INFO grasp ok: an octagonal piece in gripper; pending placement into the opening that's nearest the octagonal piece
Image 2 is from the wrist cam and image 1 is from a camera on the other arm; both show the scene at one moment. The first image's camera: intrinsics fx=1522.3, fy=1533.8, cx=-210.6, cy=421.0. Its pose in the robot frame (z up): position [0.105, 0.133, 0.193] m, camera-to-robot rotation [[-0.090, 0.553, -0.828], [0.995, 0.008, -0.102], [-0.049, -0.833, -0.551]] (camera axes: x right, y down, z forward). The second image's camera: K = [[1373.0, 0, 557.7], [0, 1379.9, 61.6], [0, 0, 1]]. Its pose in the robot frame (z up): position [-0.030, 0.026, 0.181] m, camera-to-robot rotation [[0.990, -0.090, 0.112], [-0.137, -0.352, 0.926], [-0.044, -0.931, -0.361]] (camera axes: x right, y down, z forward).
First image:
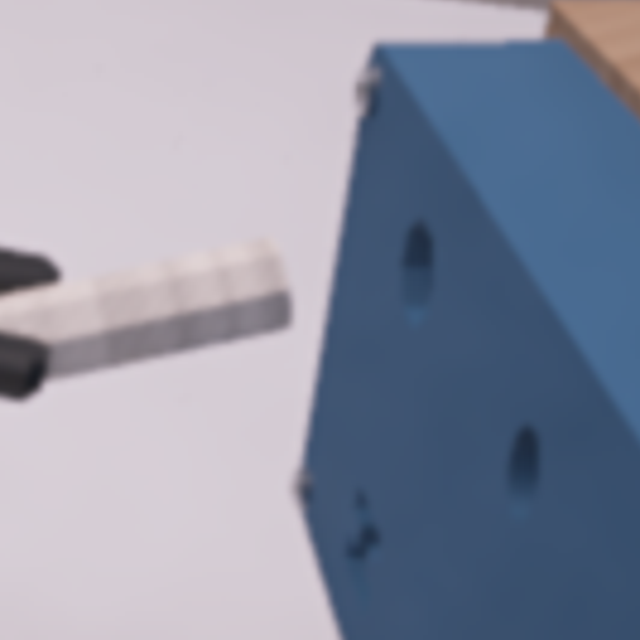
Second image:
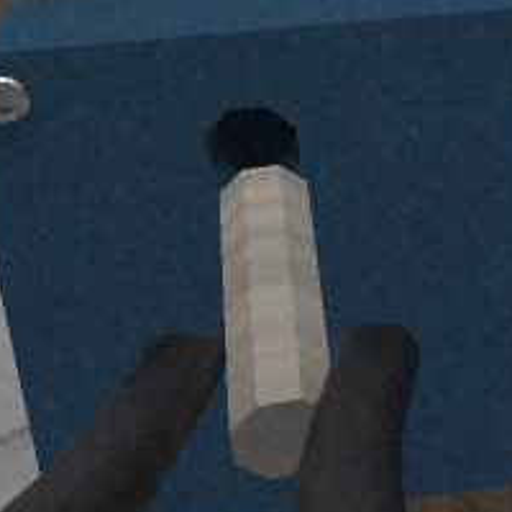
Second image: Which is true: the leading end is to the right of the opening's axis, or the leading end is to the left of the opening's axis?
right

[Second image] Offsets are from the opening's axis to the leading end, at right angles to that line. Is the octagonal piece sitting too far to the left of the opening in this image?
No

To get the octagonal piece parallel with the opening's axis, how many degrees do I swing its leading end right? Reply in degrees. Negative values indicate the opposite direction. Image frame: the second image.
8

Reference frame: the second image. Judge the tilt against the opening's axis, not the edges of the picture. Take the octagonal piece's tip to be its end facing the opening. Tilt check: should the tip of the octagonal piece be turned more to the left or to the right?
right

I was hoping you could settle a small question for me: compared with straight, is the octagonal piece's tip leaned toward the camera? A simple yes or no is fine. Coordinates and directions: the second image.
Yes

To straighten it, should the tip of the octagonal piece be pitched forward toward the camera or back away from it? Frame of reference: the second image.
The tip should be pitched back away from the camera.

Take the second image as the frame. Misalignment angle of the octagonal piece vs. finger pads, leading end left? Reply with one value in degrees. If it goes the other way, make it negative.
12
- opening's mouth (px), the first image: (417,272)
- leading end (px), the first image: (280,283)
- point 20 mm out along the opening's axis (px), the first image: (231,273)
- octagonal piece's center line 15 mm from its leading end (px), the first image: (144,313)
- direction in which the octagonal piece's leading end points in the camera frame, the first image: [0.97, -0.21, -0.14]
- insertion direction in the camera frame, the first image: [0.99, 0.01, -0.10]
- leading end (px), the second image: (265,201)
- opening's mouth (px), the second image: (252,150)
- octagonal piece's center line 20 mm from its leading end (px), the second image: (275,322)
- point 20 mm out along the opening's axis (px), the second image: (240,224)
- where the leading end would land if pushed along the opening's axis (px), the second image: (273,147)
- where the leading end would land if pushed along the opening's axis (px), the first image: (423,283)
